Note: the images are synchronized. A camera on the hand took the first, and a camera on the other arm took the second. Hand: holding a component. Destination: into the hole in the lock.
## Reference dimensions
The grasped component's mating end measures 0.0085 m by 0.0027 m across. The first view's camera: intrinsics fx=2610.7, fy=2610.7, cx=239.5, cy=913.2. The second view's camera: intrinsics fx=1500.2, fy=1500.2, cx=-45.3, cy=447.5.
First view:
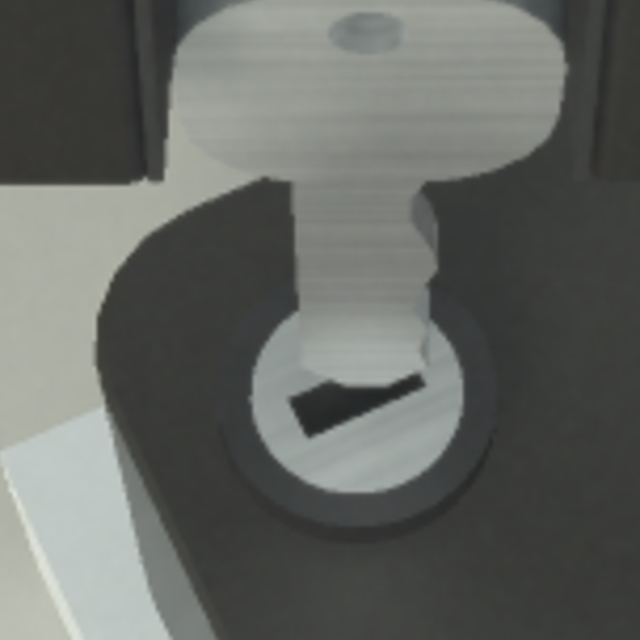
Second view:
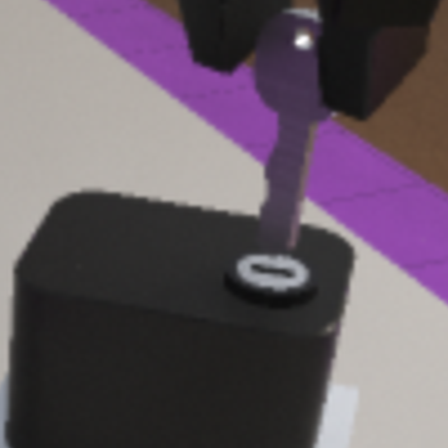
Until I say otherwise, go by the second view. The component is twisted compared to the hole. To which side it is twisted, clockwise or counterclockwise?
Clockwise
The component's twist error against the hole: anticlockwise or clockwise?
The twist error is clockwise.
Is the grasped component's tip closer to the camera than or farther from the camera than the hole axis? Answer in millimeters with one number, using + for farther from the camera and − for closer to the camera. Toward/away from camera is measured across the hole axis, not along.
0.0
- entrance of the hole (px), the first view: (357, 392)
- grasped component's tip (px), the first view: (366, 366)
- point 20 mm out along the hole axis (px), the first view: (358, 265)
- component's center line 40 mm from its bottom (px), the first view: (368, 62)
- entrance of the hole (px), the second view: (272, 271)
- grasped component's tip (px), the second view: (271, 254)
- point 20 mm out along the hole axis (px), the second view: (287, 182)
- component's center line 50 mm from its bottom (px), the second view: (313, 15)
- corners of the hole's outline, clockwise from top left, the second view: (251, 263), (295, 271), (293, 278), (249, 270)
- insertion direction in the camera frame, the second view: [-0.02, 0.81, 0.58]
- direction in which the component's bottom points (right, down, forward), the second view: [-0.03, 0.81, 0.58]
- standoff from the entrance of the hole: 3.8 mm
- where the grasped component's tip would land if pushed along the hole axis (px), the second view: (269, 270)
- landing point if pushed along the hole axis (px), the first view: (365, 388)
